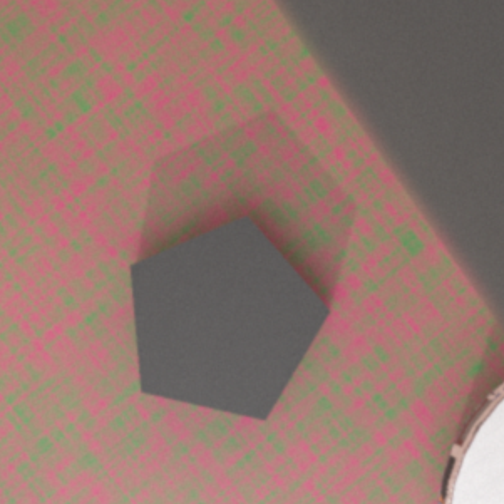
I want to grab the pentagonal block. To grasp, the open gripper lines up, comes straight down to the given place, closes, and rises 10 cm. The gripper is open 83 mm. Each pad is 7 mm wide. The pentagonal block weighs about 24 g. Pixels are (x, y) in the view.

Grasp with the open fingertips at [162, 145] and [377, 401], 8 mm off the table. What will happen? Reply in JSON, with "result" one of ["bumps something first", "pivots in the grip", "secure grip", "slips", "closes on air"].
{"result": "secure grip"}
